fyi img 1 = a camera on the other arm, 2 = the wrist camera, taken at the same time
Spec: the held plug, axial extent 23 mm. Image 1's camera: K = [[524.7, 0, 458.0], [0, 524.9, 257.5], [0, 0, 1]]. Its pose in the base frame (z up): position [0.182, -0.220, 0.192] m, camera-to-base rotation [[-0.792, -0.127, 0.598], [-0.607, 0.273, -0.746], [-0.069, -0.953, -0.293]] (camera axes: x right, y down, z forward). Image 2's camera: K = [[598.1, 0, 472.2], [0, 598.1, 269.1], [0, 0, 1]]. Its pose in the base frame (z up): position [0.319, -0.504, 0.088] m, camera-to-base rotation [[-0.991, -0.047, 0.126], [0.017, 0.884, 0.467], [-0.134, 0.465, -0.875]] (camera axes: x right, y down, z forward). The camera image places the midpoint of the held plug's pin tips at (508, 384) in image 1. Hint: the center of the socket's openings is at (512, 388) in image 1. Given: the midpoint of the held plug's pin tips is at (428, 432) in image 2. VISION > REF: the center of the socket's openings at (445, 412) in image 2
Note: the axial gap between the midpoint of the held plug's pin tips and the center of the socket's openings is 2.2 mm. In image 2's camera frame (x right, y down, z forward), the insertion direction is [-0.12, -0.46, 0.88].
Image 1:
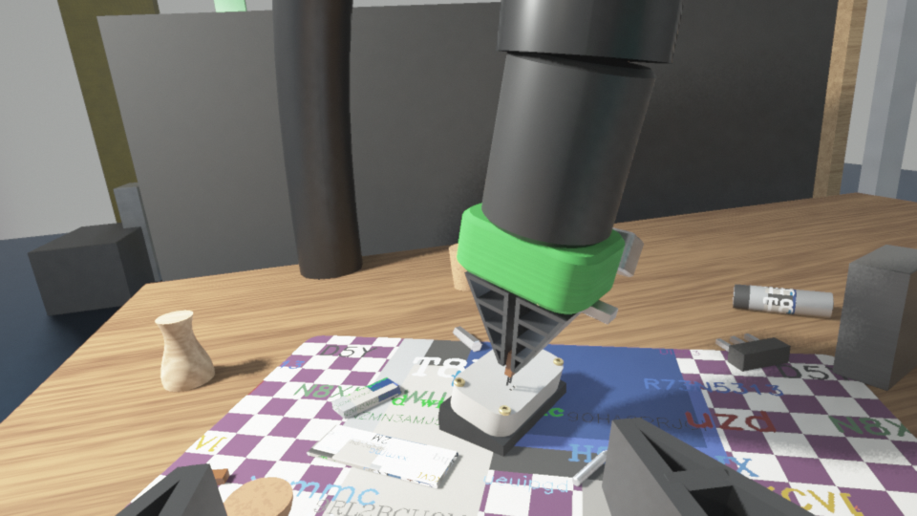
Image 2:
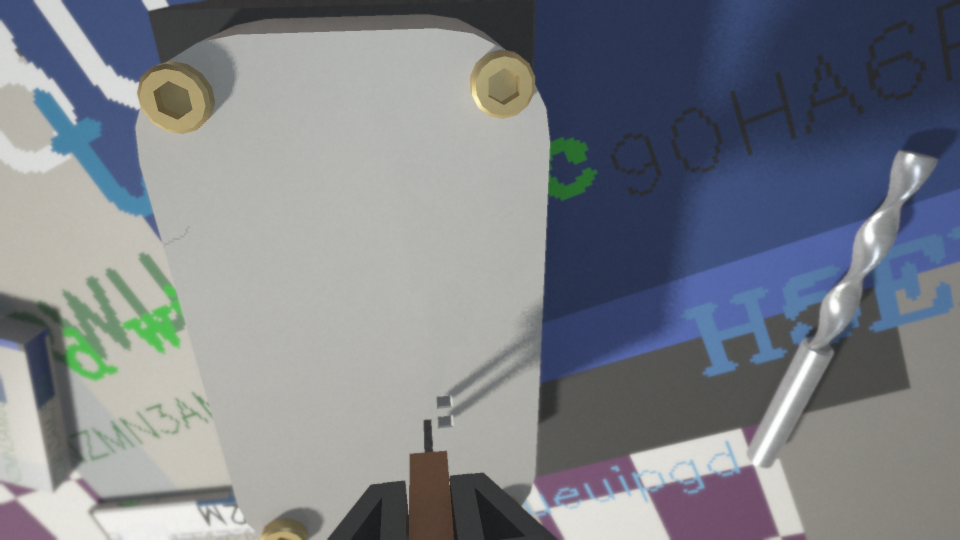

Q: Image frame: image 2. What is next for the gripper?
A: Move the held plug 2.5 mm to the right and 1.3 mm nearer to the camera. Then push it straight in.
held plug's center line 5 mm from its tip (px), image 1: (510, 377)
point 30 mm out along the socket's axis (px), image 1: (522, 346)
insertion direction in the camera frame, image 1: [-0.13, 0.89, 0.44]
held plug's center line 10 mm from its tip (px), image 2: (430, 490)
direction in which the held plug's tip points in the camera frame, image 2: [-0.09, -0.44, 0.89]
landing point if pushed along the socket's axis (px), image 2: (427, 421)
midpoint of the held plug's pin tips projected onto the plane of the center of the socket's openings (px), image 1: (508, 387)
